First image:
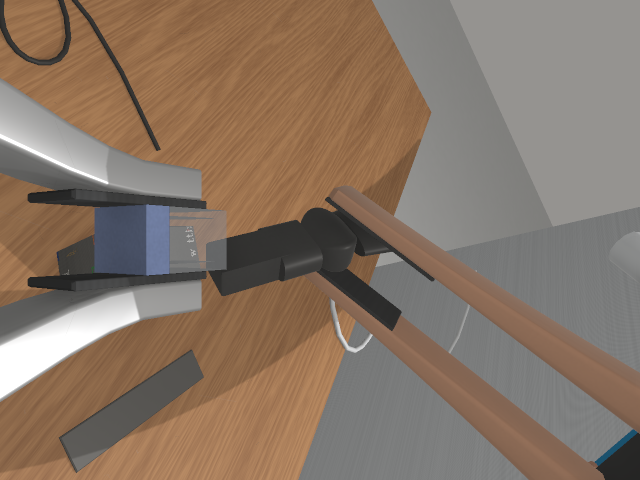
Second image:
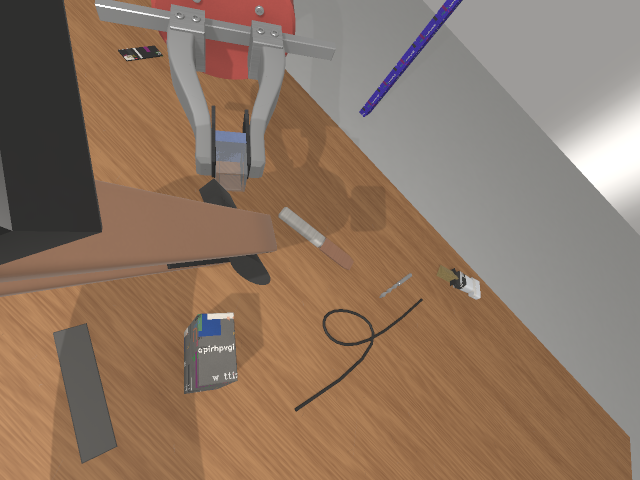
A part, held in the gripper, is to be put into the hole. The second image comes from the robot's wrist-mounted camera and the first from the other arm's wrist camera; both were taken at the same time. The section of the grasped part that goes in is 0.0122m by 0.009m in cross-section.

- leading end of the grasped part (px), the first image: (213, 269)
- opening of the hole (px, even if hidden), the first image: (200, 240)
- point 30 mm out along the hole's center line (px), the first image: (271, 240)
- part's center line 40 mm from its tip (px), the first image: (338, 236)
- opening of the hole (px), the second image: (231, 182)
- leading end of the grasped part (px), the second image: (214, 191)
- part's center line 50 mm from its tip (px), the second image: (245, 258)
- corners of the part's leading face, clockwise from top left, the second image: (199, 189), (213, 178), (228, 193), (214, 203)
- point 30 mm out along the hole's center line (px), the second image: (232, 238)
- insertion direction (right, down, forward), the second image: [-0.11, -0.94, 0.33]
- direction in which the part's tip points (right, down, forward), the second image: [-0.45, -0.62, 0.64]
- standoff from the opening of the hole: 5 mm
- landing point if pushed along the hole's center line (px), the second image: (214, 182)
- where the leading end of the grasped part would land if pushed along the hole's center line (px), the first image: (199, 270)
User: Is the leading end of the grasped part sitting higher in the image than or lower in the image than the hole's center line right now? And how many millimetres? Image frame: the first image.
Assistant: lower, 8 mm
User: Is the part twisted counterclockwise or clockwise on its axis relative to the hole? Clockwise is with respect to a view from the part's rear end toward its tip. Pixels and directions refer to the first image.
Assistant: counterclockwise
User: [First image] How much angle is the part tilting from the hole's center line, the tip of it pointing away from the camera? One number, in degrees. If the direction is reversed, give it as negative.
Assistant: +30
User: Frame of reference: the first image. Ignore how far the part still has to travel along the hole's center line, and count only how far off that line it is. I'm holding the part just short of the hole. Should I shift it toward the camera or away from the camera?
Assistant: I should shift it toward the camera.
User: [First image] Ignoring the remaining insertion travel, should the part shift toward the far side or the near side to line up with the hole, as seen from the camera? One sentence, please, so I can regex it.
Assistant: It should shift toward the near side.
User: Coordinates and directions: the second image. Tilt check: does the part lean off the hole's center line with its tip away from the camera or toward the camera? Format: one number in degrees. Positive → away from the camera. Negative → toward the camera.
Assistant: +30
